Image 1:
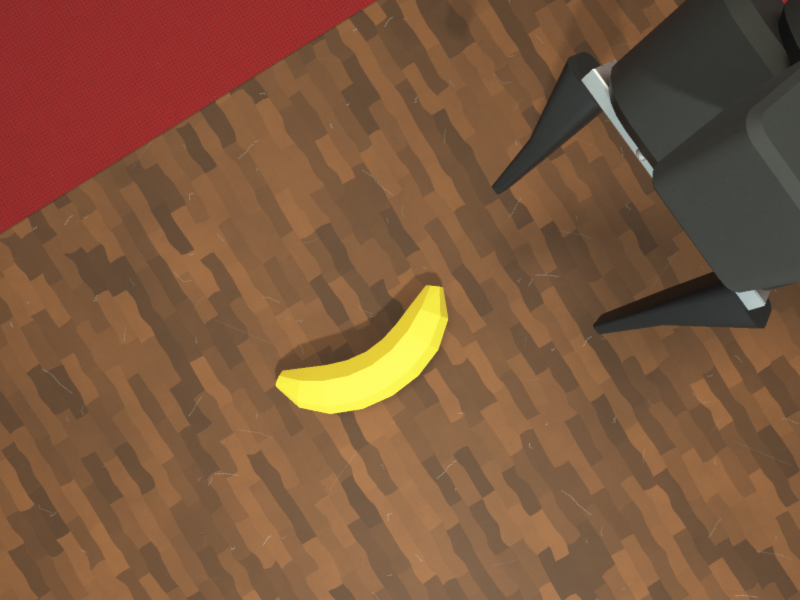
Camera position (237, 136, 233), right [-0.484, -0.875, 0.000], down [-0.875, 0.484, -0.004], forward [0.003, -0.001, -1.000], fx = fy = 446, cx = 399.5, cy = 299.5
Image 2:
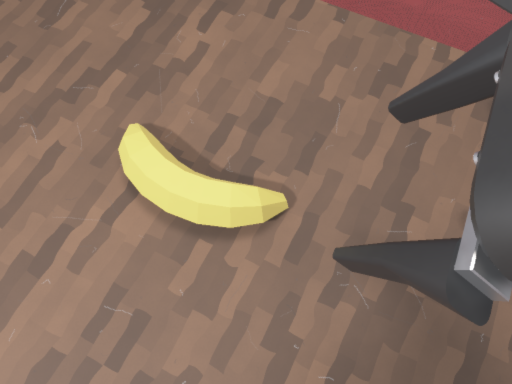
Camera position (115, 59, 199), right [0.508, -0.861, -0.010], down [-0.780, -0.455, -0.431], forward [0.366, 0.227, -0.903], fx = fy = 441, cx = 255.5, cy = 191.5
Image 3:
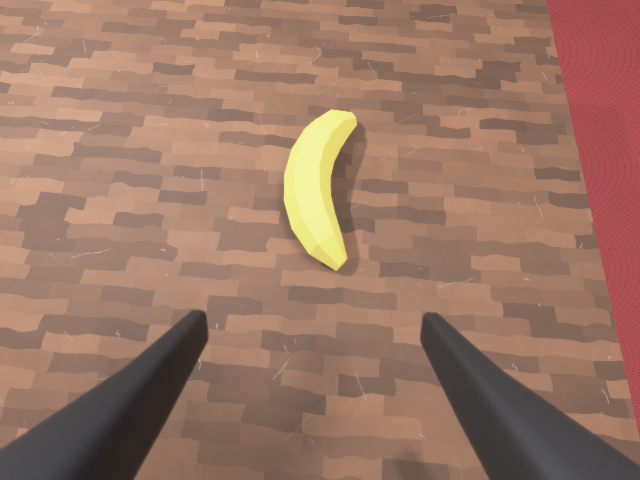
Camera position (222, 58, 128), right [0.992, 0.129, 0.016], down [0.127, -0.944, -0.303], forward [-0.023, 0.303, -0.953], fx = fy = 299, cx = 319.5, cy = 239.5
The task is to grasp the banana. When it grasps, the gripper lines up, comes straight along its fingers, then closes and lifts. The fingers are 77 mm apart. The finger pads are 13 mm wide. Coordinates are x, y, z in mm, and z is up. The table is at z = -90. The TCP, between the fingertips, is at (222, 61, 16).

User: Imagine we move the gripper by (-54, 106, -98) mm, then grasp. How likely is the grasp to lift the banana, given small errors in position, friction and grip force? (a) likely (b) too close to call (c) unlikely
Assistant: c

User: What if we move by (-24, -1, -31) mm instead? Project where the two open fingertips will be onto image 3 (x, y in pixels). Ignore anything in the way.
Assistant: (178, 322) and (345, 323)

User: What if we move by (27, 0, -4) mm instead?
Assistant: (282, 335) and (488, 337)

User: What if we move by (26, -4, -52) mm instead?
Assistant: (288, 342) and (436, 344)

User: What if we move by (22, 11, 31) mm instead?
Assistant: (259, 289) and (541, 292)
